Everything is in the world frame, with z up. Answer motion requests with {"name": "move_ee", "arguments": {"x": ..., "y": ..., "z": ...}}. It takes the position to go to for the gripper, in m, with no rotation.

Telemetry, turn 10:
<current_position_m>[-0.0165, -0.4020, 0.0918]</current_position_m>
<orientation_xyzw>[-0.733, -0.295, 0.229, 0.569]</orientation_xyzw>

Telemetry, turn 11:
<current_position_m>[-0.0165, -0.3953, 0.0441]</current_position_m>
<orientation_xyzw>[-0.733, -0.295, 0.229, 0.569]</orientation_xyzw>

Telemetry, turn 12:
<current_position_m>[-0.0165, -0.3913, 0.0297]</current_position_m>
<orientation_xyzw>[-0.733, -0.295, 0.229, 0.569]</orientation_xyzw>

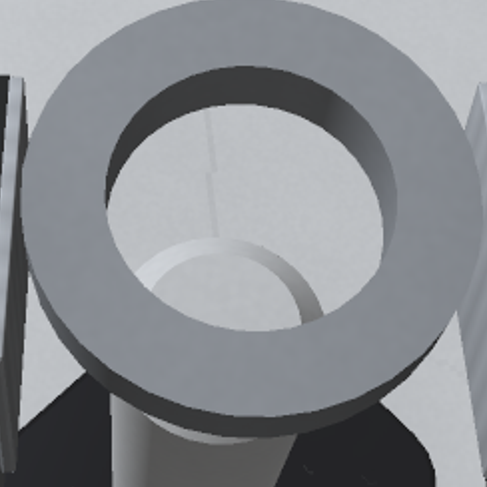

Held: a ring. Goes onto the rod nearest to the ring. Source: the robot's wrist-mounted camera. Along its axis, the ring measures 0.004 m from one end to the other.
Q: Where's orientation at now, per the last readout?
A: [-0.733, -0.295, 0.229, 0.569]
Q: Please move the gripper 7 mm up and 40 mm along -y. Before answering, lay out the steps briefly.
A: Now at [-0.0165, -0.3913, 0.0297]
Move by [0.0000, -0.0400, 0.0070]
x: -0.0165 + 0.0000 = -0.0165
y: -0.3913 - 0.0400 = -0.4313
z: 0.0297 + 0.0070 = 0.0367
Answer: {"name": "move_ee", "arguments": {"x": -0.0165, "y": -0.4313, "z": 0.0367}}
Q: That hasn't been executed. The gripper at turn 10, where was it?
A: [-0.0165, -0.4020, 0.0918]
